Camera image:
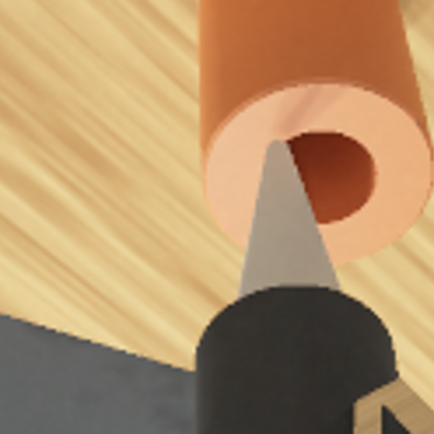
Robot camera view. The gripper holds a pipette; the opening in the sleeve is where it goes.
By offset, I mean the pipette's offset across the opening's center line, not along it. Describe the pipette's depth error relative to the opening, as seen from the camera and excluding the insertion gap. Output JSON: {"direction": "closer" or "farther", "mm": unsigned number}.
{"direction": "closer", "mm": 4}

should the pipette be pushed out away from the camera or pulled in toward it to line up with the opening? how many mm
pushed out away from the camera, 4 mm

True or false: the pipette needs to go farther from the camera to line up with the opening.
True

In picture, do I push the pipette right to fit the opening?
Yes
